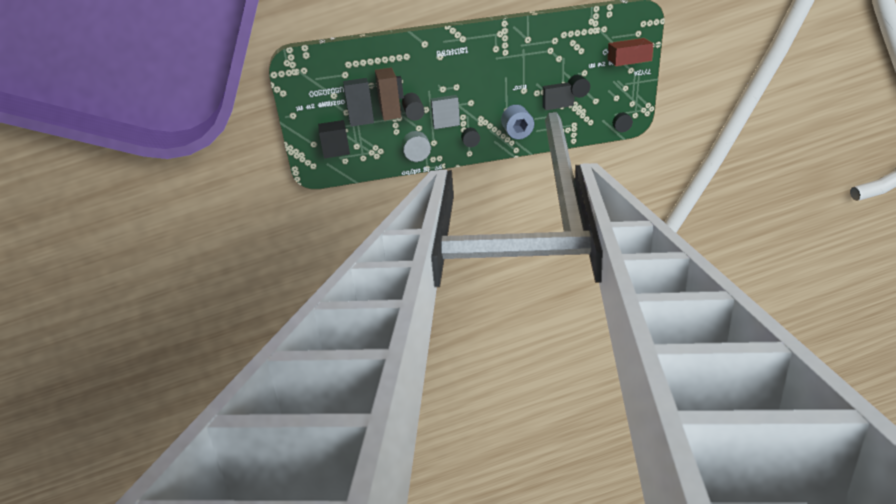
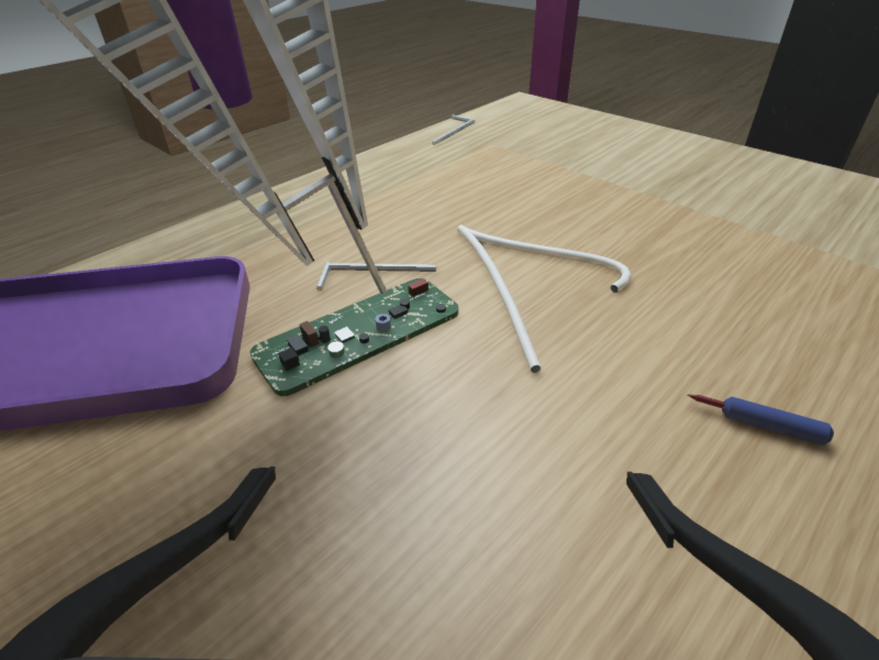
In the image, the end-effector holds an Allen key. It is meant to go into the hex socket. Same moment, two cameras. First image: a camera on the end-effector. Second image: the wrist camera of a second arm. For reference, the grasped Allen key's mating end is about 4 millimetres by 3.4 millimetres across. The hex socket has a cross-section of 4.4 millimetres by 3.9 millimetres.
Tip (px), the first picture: [552, 119]
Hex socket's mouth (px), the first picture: [520, 125]
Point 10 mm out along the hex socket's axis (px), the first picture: [532, 140]
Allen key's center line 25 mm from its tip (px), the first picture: [559, 155]
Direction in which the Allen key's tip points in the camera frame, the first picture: [0.07, -0.49, 0.87]
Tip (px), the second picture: [383, 291]
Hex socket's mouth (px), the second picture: [382, 318]
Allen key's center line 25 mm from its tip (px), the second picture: [364, 252]
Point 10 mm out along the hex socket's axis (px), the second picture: [380, 302]
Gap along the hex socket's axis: 11.3 mm
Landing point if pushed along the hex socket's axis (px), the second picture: [385, 309]
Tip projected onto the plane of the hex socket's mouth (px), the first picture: [538, 103]
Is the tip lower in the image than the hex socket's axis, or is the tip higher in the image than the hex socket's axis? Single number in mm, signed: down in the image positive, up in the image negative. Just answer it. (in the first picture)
-5.9
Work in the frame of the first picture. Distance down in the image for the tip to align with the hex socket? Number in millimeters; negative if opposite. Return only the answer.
5.9
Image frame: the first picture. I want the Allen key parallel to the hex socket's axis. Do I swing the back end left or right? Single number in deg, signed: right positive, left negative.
16.1
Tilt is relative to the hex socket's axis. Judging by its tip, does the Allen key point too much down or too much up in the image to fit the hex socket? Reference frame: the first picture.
down
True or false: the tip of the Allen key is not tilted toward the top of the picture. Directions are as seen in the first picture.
True
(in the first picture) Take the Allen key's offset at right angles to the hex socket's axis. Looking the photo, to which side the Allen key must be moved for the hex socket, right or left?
Left
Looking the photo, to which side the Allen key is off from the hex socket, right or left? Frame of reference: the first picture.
Right
